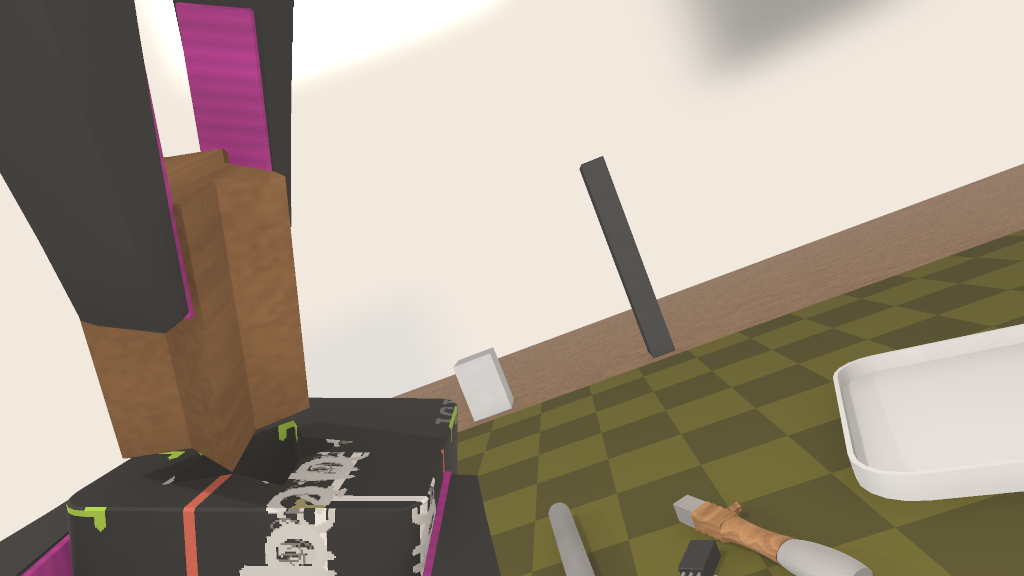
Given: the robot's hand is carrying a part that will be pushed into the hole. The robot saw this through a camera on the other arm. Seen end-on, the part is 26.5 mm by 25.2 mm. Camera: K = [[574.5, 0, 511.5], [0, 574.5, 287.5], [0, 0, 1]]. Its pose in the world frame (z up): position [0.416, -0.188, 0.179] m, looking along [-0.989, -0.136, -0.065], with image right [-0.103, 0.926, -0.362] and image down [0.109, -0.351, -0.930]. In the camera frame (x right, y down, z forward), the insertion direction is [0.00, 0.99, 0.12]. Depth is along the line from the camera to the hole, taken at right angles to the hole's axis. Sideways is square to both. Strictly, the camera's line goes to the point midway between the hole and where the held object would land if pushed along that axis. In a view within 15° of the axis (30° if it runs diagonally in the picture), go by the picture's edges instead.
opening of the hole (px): (259,451)
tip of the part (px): (219,418)
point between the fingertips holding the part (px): (206,272)
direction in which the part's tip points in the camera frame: [-0.08, 0.89, 0.45]
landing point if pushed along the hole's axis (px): (221,448)
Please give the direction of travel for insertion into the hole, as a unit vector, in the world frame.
[0.00, -0.37, -0.93]
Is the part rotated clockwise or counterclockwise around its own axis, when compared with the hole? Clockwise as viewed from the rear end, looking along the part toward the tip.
clockwise
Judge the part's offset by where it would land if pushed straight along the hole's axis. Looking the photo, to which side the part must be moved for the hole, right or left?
Right
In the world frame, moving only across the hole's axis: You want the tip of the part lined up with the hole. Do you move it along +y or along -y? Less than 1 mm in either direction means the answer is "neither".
+y
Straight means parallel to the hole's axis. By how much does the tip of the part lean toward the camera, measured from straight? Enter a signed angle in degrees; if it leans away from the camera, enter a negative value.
-20°
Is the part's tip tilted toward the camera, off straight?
No.
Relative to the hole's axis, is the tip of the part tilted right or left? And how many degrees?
5° right
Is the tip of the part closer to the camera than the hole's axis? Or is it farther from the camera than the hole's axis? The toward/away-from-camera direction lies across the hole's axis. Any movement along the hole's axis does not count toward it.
farther
